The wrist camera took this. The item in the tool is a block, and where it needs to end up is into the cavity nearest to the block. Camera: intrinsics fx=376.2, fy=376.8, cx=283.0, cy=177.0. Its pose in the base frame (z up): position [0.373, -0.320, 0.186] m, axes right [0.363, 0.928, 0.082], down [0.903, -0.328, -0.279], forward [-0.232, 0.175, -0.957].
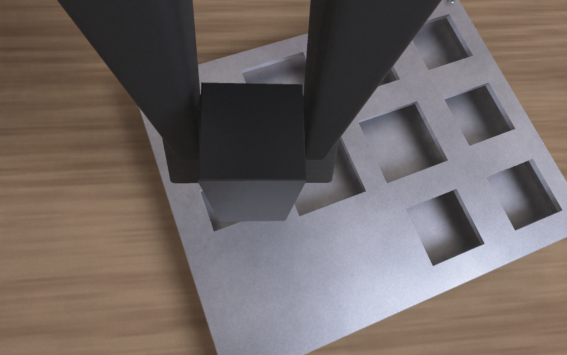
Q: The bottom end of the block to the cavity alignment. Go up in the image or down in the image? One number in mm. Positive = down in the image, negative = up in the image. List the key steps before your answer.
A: Bottom at (252,189), cavity at (227,203)
Gap along the axis ≈ 60.3 mm
Pushed straight in, it lands at (252,222)
Its miss has a component of 19.4 px down in the image
Scale that way ≈ 2.18 px/mm
Offset = 19.4 / 2.18 = 8.9 mm
So: -8.9

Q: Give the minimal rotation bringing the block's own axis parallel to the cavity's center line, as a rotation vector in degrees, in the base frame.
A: [0, -1, 0]

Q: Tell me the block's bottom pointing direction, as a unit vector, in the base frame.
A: [-0.01, 0.01, -1.00]

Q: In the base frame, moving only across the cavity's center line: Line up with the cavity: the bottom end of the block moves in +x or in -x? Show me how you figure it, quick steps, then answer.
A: Move right ≈ -11.2 mm, along [0.36, 0.93, 0.00]
Move down in the image ≈ -8.9 mm, along [0.93, -0.36, 0.00]
x: -11.2 × 0.36 + -8.9 × 0.93 = -12.3 mm
So: -x

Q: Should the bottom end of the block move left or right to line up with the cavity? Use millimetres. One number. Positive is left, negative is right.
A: 11.2

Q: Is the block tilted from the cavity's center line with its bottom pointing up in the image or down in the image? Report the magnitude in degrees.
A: up, 1°

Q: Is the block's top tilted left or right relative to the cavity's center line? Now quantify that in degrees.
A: 0°

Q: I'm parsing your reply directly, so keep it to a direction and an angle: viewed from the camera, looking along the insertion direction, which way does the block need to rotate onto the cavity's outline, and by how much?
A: counterclockwise 20°

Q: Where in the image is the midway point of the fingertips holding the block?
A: (252,173)

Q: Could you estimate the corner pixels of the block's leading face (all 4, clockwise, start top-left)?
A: (221,159), (283,159), (285,221), (219,221)

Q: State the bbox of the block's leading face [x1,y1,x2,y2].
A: [219, 159, 285, 221]

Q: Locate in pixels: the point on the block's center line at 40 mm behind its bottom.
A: (252,141)

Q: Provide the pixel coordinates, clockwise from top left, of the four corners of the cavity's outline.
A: (199,190), (241,175), (256,215), (213,231)

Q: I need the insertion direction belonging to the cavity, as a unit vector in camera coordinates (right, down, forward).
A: [-0.08, 0.28, 0.96]

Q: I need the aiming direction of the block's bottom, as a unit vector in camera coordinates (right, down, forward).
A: [-0.08, 0.27, 0.96]

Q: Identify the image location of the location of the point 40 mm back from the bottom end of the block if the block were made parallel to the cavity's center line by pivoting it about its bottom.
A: (253,139)
